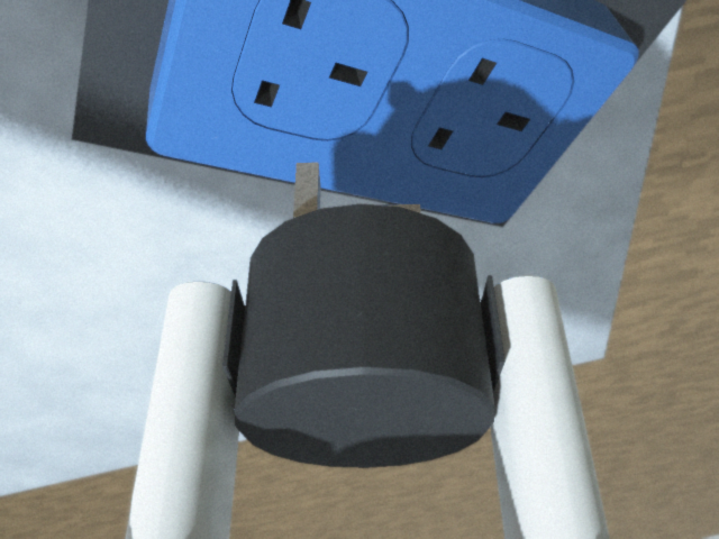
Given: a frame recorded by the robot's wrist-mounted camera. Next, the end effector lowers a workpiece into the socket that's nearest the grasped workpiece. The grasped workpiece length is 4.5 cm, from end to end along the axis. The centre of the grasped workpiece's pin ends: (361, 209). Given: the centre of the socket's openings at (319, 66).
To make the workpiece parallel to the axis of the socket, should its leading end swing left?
yes
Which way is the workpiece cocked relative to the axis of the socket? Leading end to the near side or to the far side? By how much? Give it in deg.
4° to the near side
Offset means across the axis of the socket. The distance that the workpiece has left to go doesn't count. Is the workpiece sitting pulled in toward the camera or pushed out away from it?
Pushed out away from the camera, 3.8 mm.
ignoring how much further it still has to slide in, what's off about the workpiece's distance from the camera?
it's too far
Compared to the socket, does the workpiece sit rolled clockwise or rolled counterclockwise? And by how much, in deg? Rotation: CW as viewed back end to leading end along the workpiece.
24° counterclockwise
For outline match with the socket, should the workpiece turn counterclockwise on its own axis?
no
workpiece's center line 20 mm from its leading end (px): (362, 295)
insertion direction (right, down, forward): [-0.15, -0.77, 0.62]
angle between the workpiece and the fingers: 0°
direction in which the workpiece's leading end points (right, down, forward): [-0.01, -0.83, 0.56]
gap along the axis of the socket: 44.7 mm
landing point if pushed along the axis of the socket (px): (332, 77)
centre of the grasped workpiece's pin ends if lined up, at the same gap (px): (345, 199)
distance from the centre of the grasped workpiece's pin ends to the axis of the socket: 4.6 mm
